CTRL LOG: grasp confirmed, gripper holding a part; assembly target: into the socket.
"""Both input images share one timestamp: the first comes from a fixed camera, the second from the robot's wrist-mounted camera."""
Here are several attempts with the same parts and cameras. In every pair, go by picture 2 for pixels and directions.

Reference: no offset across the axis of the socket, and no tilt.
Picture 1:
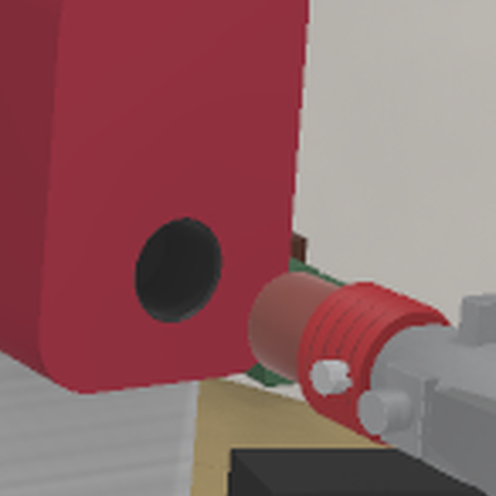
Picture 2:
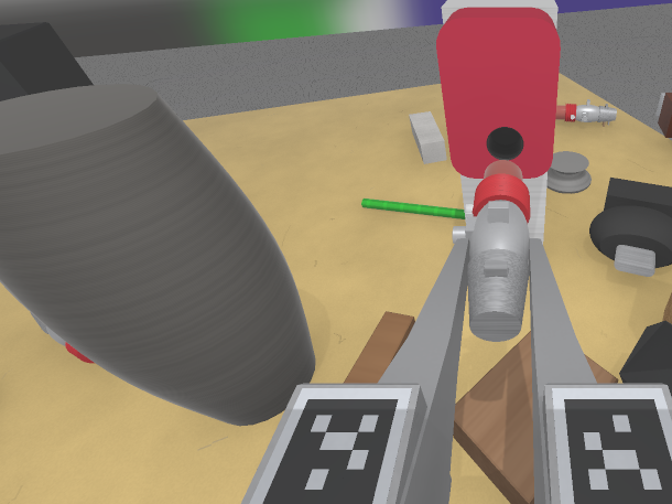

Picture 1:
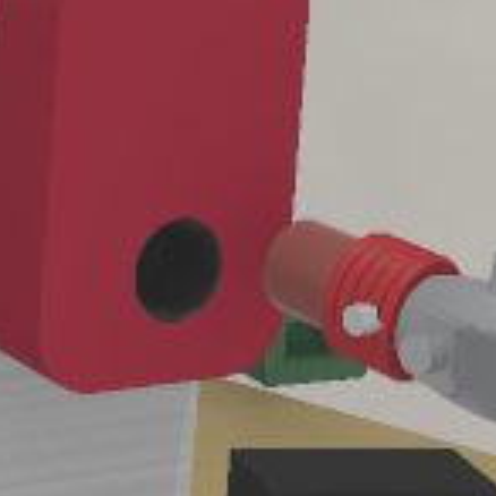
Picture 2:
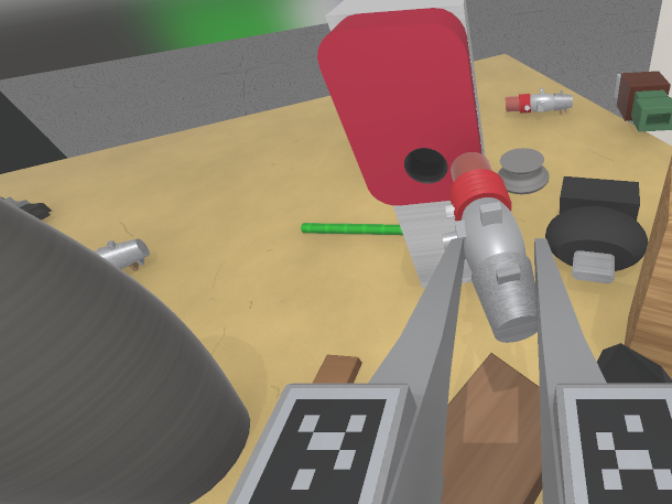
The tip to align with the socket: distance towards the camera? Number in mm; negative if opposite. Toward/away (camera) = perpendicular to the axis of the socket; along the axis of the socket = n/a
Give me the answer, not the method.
-5

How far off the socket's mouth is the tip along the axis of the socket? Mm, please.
6 mm

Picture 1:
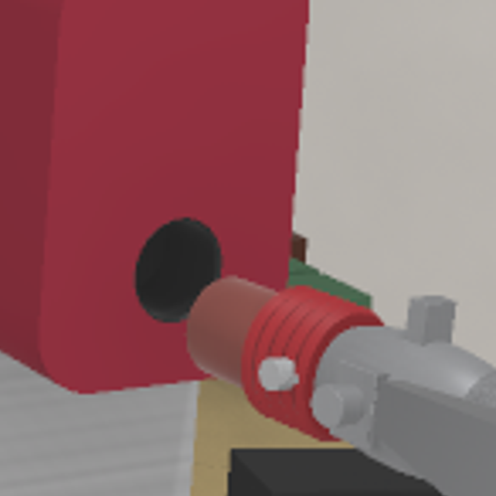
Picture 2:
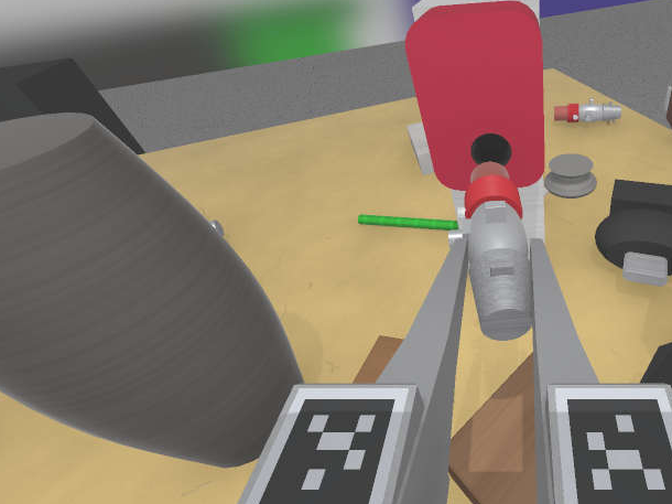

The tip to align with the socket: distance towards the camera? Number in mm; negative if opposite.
4

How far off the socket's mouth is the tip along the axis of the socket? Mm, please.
11 mm

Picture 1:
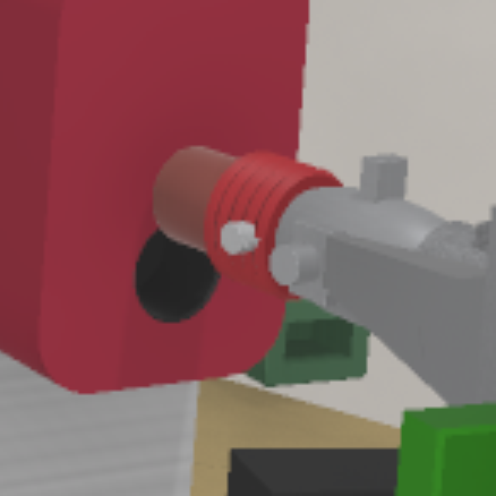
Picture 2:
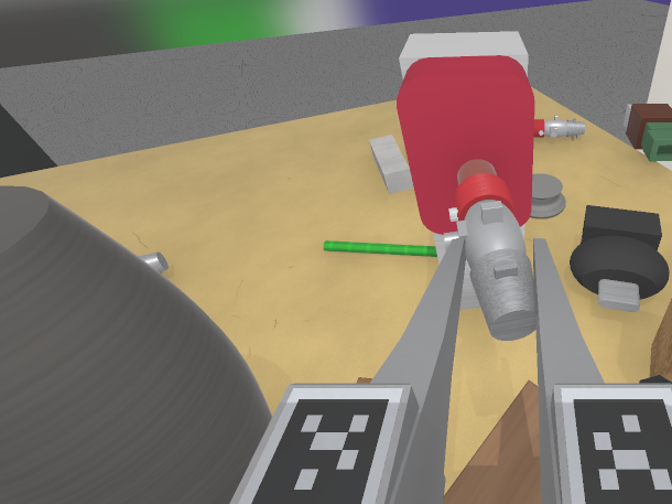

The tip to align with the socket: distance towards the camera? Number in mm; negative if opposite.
-12

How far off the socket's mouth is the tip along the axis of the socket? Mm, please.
1 mm
